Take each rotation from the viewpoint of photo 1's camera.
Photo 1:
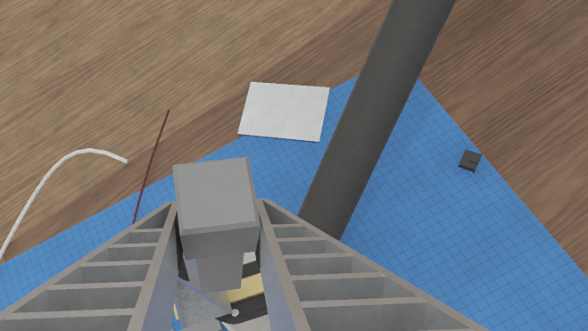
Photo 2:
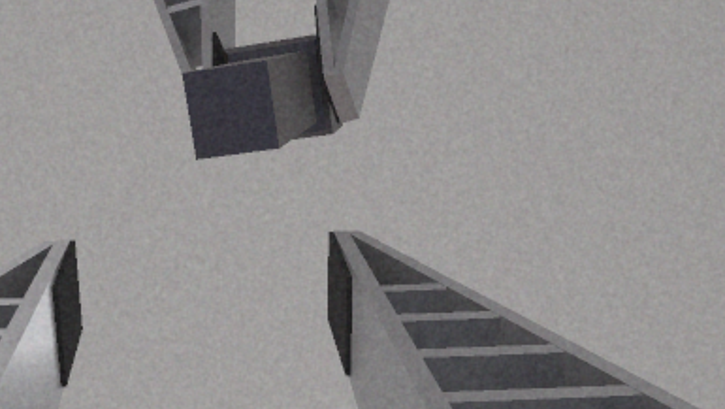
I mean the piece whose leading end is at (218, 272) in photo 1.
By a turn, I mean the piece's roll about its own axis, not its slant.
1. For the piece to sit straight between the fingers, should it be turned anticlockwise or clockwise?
Clockwise
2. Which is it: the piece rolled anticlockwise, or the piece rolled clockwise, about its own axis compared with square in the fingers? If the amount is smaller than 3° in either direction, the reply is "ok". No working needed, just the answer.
Anticlockwise
